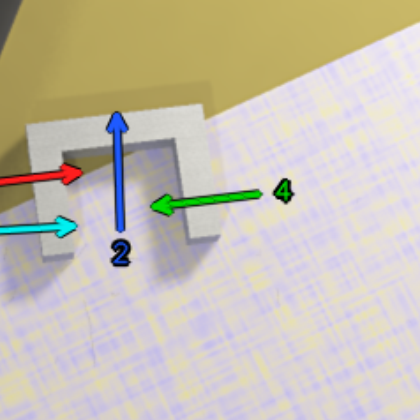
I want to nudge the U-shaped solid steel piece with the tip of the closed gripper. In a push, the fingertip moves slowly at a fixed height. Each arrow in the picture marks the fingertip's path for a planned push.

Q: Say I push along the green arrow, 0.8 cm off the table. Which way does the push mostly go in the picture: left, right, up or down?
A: left

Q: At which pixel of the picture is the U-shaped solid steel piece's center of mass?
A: (120, 168)

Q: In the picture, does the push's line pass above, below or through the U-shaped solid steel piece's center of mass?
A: Below it

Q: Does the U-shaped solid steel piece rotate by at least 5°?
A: Yes.
